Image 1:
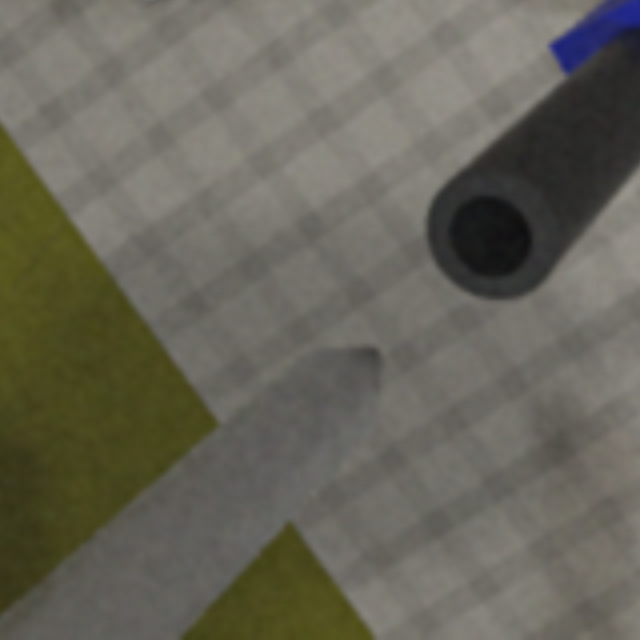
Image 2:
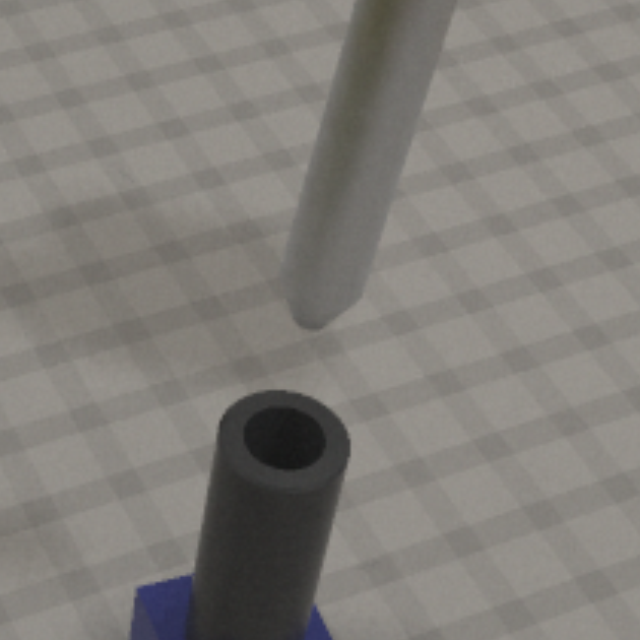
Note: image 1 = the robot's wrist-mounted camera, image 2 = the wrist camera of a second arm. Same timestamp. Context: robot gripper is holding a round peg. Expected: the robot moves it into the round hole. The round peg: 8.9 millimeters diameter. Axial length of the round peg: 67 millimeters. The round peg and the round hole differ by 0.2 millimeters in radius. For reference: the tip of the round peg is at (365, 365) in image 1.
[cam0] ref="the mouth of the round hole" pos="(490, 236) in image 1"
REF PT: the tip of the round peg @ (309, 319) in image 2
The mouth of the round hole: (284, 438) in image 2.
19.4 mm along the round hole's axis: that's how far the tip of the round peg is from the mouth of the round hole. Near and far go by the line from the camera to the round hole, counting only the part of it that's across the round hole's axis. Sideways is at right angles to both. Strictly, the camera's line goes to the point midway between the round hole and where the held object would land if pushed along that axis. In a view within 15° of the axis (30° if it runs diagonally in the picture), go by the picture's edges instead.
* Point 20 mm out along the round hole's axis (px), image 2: (310, 314)
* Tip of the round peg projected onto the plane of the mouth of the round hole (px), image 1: (490, 237)
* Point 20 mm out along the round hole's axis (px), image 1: (360, 368)

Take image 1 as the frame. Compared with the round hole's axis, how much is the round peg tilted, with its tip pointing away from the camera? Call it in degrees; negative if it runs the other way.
7.2

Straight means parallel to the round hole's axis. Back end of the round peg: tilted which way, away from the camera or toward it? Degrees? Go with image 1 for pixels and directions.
Toward the camera, 7.2°
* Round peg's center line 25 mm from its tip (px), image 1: (135, 587)
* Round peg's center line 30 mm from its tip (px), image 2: (380, 84)

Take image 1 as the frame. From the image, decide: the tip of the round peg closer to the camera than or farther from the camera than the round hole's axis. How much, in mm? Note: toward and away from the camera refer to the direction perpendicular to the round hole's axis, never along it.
0.0 mm
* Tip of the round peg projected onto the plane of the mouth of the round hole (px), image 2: (284, 438)

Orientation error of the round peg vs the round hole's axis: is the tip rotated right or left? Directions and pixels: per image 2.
Left

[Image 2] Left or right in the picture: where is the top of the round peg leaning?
Right
